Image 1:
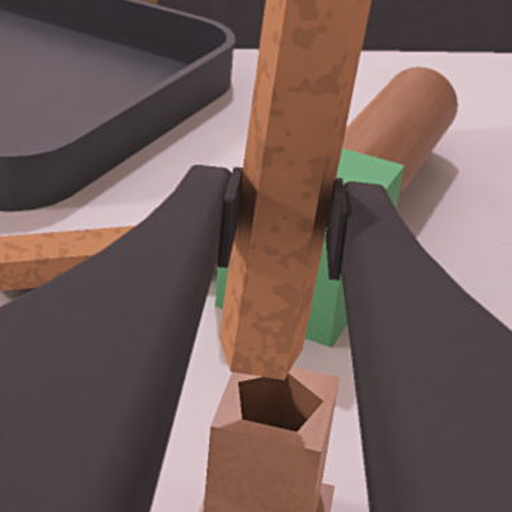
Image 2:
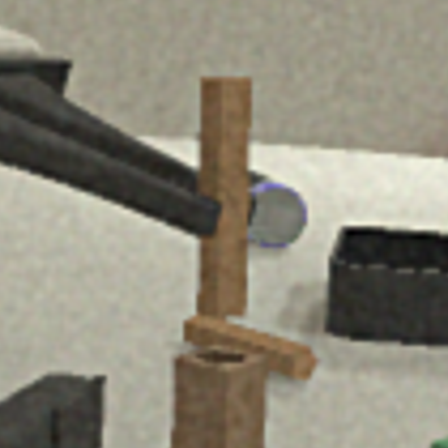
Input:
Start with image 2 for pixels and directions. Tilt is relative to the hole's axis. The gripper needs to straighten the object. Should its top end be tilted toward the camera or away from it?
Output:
away

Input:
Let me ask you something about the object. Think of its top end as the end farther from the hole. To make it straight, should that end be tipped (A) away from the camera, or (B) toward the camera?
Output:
A

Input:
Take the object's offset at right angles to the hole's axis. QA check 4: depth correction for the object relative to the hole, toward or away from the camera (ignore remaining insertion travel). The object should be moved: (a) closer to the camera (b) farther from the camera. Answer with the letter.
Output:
a
